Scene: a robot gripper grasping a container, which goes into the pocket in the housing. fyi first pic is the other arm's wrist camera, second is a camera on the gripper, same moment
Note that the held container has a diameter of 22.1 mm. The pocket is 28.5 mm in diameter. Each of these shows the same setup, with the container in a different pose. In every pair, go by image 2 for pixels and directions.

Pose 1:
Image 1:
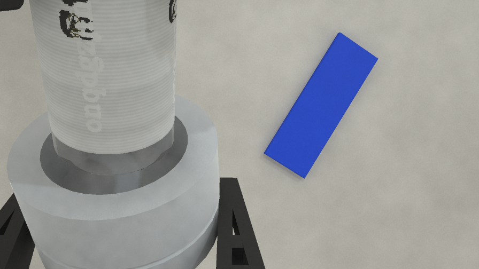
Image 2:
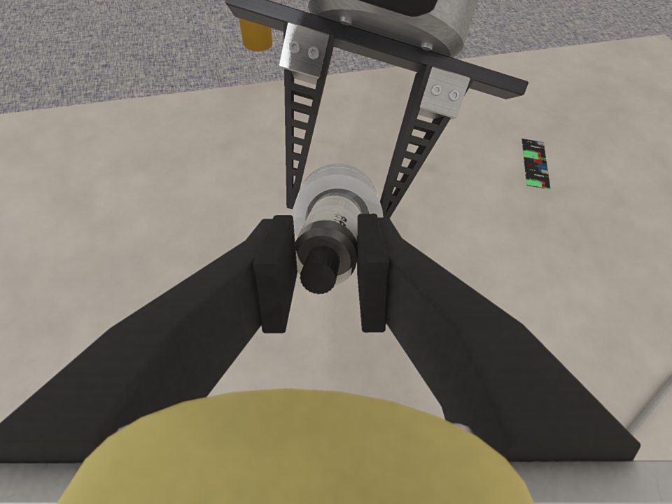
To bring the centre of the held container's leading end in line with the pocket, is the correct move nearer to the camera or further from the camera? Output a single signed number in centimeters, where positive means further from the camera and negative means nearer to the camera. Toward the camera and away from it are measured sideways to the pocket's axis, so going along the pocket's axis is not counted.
0.25
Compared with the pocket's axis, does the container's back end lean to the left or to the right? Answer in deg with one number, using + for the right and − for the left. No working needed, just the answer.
-5.7
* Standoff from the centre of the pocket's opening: 0.17 cm

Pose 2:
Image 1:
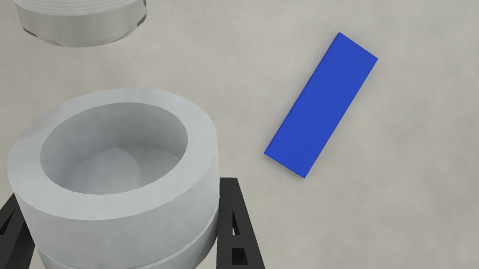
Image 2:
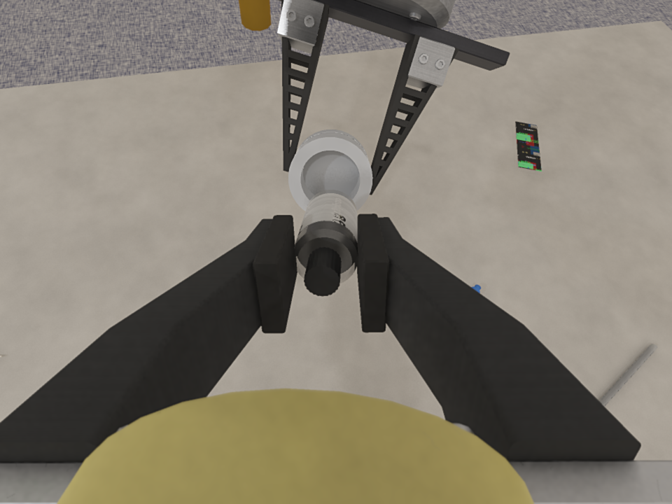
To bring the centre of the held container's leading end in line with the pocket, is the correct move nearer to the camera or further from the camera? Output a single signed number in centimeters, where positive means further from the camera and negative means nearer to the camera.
-0.79
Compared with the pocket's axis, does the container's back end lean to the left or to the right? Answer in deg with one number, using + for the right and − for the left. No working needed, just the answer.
-2.0
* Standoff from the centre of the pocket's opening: 2.17 cm

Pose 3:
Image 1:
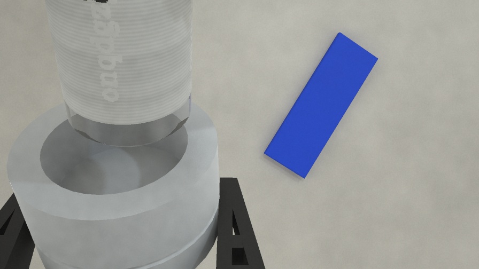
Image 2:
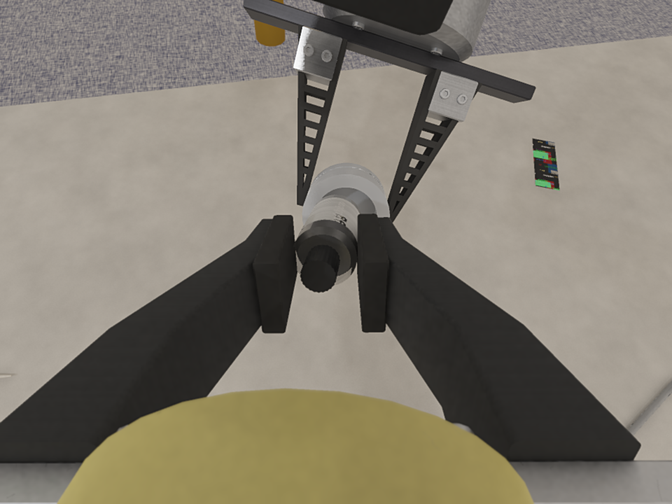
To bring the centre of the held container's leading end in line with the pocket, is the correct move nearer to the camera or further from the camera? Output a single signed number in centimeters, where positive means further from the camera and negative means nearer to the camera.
0.25
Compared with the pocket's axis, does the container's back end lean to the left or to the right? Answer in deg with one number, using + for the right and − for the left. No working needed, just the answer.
-3.9
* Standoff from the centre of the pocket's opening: 0.80 cm

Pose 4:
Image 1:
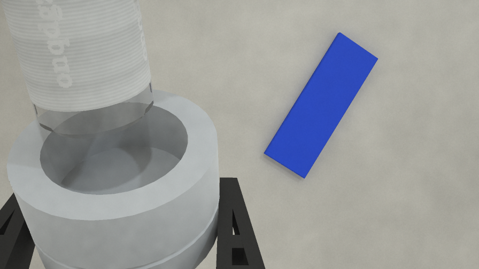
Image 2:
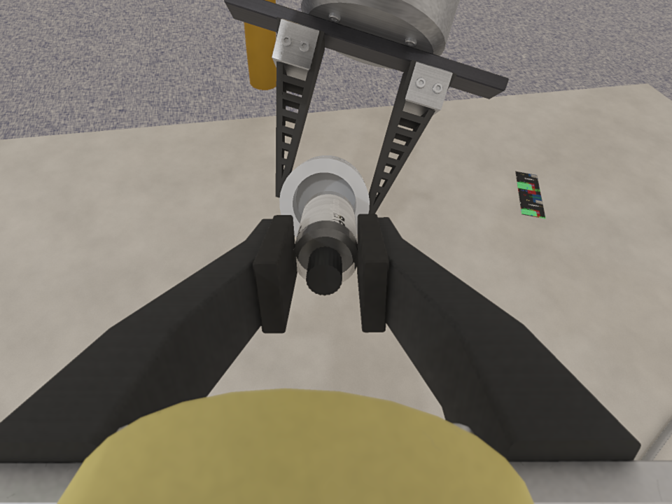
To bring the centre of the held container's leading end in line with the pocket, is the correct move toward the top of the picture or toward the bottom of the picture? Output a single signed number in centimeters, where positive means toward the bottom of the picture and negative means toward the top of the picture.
-0.31
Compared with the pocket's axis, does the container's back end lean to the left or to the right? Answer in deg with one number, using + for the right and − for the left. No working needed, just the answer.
0.7
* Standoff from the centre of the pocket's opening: 0.51 cm

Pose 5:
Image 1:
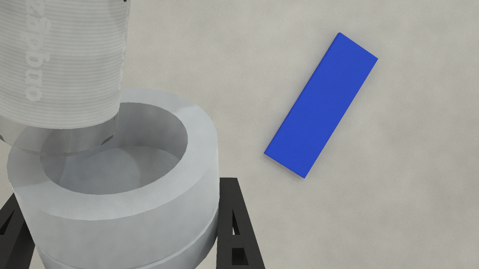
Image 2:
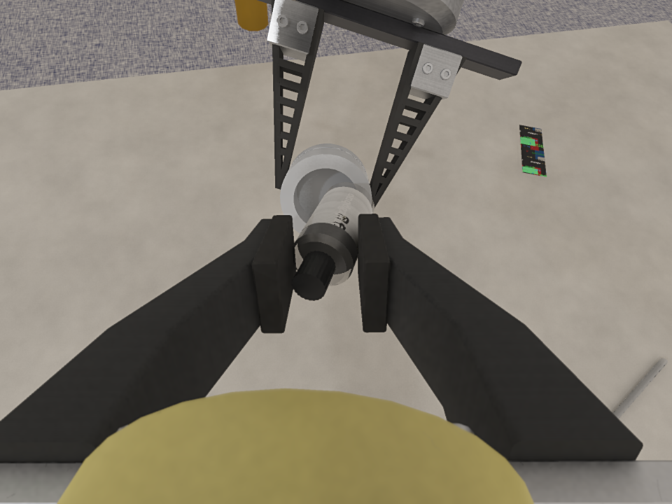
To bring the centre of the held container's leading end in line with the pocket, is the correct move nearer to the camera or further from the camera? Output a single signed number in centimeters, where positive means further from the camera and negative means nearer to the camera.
0.03
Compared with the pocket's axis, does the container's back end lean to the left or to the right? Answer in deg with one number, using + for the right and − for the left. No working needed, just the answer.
-14.4
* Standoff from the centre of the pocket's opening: 0.51 cm

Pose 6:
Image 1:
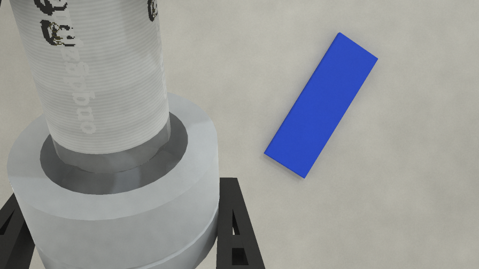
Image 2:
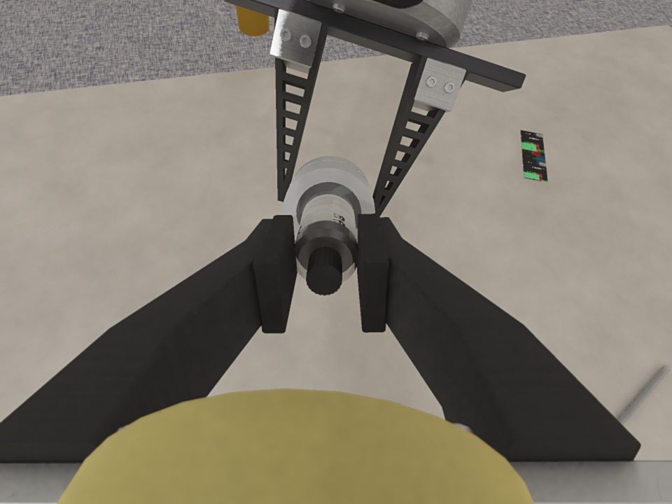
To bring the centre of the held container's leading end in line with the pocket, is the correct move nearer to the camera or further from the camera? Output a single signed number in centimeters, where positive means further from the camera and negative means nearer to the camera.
0.00
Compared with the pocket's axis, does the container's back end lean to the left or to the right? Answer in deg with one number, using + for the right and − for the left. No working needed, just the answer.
0.0
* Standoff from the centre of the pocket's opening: 0.02 cm
